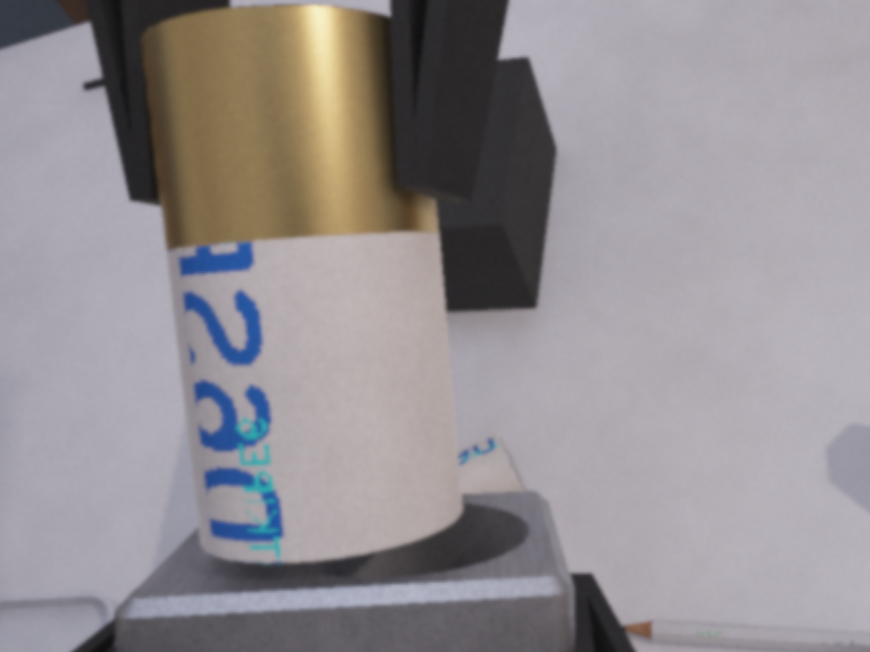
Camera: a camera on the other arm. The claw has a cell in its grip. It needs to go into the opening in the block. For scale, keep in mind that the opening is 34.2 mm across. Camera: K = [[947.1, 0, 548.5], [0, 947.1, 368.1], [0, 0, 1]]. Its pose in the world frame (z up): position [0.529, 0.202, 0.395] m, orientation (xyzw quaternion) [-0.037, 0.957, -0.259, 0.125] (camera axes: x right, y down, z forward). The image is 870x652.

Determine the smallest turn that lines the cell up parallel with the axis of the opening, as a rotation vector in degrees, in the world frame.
[0, -2, -2]
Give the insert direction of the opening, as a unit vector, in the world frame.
[0.00, 0.79, -0.61]
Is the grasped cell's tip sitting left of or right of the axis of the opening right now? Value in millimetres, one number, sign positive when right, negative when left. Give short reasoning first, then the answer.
Leading end at [335, 524], opening at [403, 534]
Gap along the axis ≈ 3.2 mm
Pushed straight in, it lands at [336, 548]
Its miss has a component of 67.6 px left
Scale that way ≈ 7.68 px/mm
Offset = 67.6 / 7.68 = 8.8 mm
So: -8.8
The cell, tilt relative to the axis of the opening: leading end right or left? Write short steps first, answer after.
Leading end at [335, 524]
50 mm back along its center line: [295, 131]
If it were straight, that would be at [313, 129]
The difference has a component of 18.1 px left
At about 8.34 px/mm, that's 18.1 / 8.34 = 2.2 mm
Its back end leans asin(2.2 / 50) = 3° that way, so its leading end points right
So: Right
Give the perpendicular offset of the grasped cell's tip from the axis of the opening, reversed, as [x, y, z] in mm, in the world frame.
[-6.3, -4.4, -5.7]
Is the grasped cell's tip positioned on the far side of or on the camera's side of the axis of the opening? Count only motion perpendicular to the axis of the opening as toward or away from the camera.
Camera's side
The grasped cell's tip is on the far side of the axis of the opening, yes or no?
No
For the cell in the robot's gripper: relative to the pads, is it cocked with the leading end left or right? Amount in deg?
Right, 3 degrees
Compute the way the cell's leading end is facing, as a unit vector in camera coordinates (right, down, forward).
[0.07, 0.99, 0.11]
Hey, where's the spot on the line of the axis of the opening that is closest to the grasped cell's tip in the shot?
[402, 511]
